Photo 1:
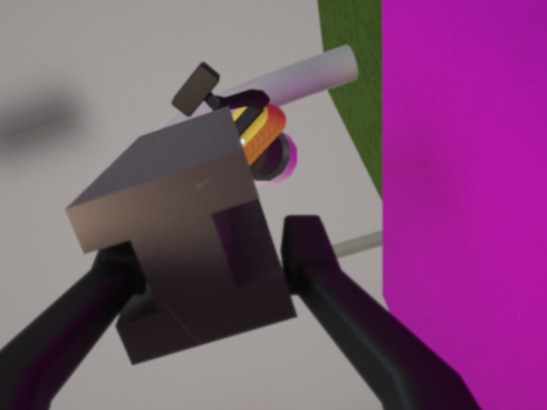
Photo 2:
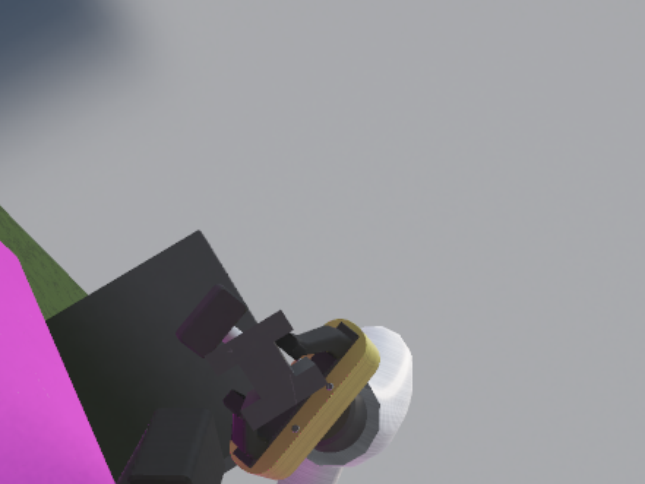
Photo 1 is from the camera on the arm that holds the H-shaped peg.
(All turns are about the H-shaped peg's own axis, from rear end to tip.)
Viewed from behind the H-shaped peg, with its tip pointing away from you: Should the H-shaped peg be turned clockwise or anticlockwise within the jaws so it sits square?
clockwise

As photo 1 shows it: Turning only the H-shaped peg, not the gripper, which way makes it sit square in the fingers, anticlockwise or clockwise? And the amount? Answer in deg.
18 degrees clockwise

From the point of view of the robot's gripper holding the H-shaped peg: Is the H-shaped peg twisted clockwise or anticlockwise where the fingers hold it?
anticlockwise
